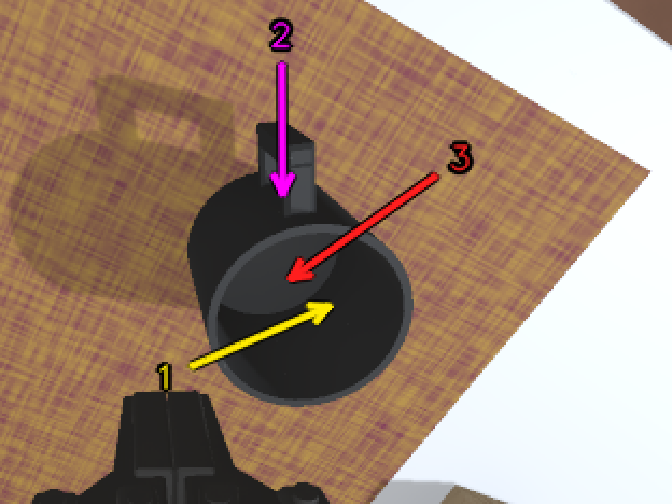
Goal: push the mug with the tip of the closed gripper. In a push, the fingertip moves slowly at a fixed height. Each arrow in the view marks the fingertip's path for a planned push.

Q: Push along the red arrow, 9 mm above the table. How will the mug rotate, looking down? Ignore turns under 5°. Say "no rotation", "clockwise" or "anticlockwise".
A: clockwise

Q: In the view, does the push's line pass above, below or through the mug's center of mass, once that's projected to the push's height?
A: Below it

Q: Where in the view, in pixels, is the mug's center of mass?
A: (280, 262)

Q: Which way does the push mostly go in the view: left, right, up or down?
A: left
